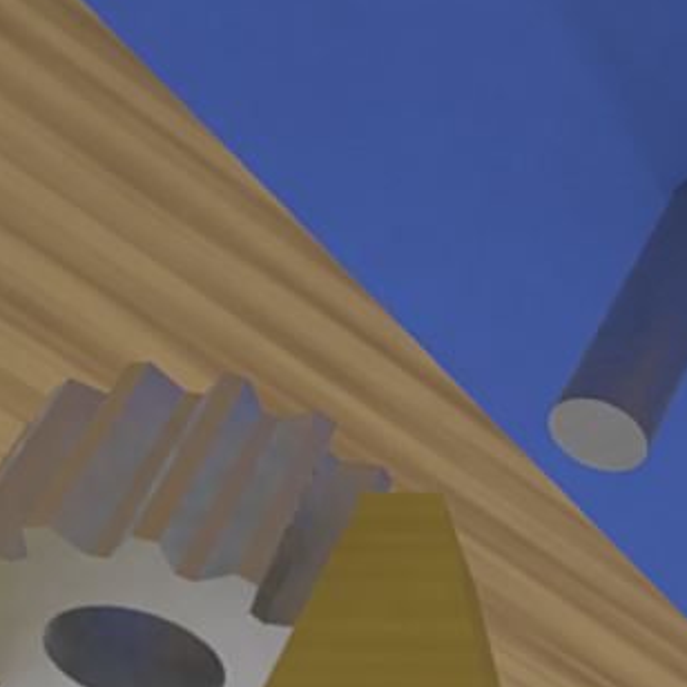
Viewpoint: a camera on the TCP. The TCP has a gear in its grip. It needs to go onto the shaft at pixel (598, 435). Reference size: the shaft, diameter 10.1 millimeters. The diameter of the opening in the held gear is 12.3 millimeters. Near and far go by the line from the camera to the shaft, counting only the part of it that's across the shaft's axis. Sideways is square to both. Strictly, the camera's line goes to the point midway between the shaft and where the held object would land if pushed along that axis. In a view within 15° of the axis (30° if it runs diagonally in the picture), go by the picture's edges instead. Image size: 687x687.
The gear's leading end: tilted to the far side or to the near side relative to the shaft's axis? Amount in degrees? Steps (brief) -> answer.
If it were straight, the gear would be seen about 57° from end-on
It's seen about 51° from end-on
Its back end leans 57 - 51 = 6° to the near side, so its leading end points to the far side
So: 6 degrees to the far side
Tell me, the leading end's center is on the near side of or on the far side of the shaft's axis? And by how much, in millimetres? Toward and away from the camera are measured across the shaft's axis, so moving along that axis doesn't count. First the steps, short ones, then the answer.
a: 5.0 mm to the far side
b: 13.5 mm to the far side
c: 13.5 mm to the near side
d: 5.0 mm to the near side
Leading end at (222, 495), shaft at (598, 435)
Gap along the axis ≈ 29.0 mm
Pushed straight on, it lands at (381, 278)
Its miss has a component of 33.5 px to the near side
Scale that way ≈ 6.75 px/mm
Offset = 33.5 / 6.75 = 5.0 mm
So: d
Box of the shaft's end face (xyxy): [548, 398, 647, 471]
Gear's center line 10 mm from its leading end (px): (174, 587)
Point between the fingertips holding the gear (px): (205, 529)
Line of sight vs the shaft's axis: 50 degrees
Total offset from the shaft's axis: 24.9 mm
